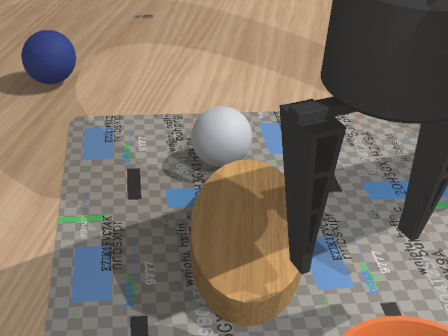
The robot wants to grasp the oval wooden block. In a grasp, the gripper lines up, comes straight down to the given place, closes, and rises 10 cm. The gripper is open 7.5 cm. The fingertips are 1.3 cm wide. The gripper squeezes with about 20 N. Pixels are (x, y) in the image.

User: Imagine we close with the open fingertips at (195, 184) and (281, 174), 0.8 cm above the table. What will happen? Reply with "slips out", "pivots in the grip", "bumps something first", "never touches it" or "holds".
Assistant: slips out
